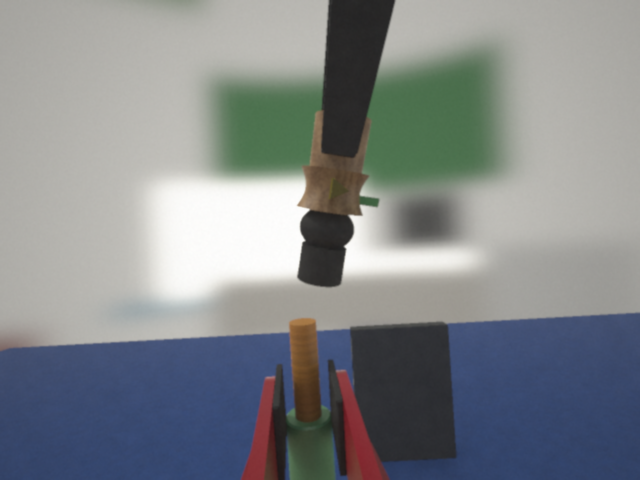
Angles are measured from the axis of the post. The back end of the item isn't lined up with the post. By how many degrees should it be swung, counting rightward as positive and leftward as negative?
-12°

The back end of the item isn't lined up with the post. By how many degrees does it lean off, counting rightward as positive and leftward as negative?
+12°

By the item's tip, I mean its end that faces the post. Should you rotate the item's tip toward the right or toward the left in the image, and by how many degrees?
Toward the right, 12°

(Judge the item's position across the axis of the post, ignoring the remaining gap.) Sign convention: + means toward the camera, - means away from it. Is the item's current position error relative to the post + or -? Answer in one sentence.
The error is -.

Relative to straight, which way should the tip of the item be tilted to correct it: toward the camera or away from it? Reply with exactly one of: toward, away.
toward

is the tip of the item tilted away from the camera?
yes

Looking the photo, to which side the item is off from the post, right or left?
Right

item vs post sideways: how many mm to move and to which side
7 mm, left
